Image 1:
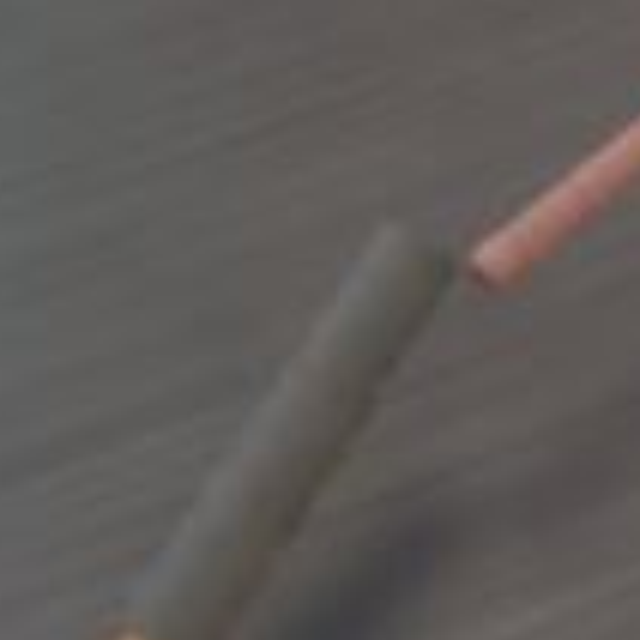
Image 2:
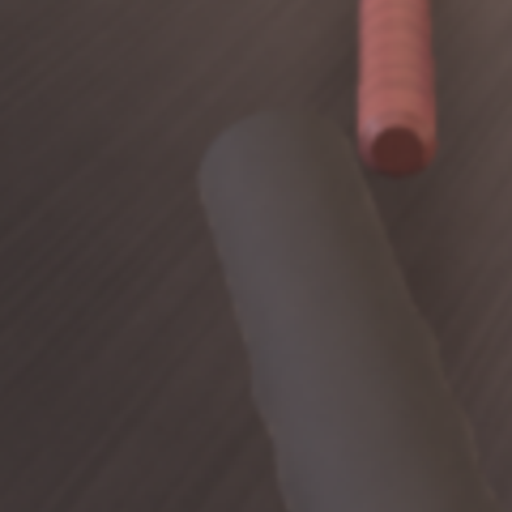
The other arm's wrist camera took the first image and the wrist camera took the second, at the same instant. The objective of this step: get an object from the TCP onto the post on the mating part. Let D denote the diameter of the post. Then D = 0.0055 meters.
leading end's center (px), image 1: [421, 248]
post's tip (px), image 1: [480, 278]
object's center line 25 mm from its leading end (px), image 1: [308, 422]
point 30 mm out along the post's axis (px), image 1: [285, 434]
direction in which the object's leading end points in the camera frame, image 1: [0.48, -0.81, 0.35]
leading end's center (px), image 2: [275, 168]
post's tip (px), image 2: [397, 149]
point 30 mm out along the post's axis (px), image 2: [401, 387]
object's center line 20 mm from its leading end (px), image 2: [344, 367]
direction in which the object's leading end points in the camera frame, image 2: [-0.34, -0.61, 0.71]
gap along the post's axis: 2 mm
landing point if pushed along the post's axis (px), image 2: [276, 157]
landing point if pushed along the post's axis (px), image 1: [432, 239]
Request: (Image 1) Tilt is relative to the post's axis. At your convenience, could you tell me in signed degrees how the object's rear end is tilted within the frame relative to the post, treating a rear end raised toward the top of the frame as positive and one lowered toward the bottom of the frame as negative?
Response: -18°
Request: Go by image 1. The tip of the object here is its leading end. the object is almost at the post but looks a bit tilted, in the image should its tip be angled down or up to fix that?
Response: its tip should be angled down.
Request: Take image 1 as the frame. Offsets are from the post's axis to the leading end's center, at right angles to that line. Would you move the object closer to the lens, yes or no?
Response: Yes
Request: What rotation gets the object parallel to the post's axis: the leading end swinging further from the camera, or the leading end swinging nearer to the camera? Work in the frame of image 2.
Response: further
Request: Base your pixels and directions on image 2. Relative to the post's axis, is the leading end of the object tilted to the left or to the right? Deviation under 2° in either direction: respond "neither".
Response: left
